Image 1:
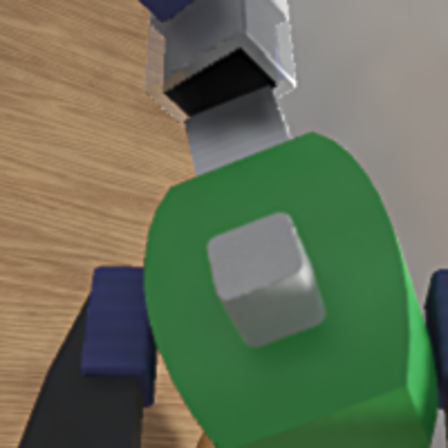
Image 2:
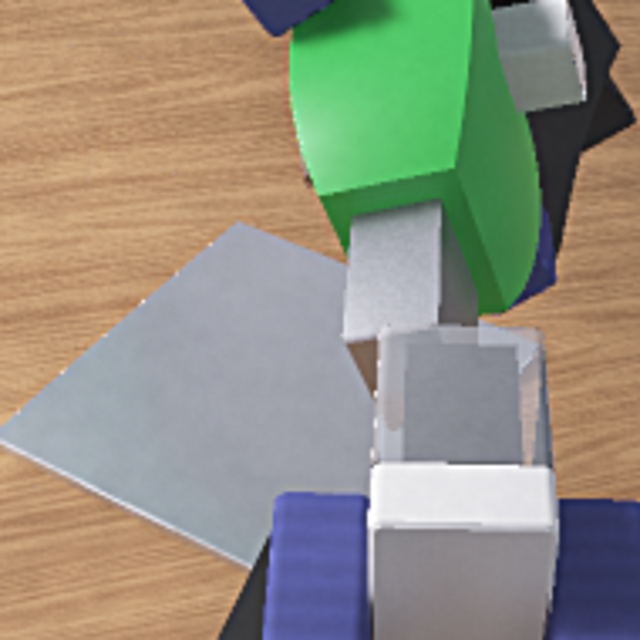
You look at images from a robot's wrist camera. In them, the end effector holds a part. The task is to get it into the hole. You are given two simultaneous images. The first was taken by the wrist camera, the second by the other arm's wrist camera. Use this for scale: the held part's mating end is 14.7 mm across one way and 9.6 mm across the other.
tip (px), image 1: (236, 123)
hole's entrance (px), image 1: (220, 89)
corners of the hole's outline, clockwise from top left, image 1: (162, 92), (240, 46), (278, 85), (201, 129)
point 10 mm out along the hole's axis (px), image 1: (221, 131)
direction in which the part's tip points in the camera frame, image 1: [-0.19, -0.70, 0.69]
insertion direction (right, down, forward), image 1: [-0.06, -0.78, 0.62]
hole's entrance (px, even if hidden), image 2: (458, 406)
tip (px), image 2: (412, 381)
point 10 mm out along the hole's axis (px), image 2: (458, 342)
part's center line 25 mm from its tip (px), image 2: (418, 207)
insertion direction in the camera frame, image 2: [-0.01, 0.70, -0.71]
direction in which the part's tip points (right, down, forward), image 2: [-0.02, 0.82, -0.58]
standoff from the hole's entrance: 0.0040 m
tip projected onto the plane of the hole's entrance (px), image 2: (411, 408)
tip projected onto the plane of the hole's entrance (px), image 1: (235, 106)

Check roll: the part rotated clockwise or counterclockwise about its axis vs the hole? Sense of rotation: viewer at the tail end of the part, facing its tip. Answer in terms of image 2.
clockwise

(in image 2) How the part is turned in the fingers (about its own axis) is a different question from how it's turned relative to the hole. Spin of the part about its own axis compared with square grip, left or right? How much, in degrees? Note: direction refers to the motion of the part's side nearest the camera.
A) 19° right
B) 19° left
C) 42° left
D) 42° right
A

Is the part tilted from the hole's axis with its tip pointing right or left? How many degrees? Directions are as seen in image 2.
0°

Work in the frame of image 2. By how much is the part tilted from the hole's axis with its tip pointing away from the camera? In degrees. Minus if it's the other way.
10

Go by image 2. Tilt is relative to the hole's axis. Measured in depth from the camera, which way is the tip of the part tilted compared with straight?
Away from the camera
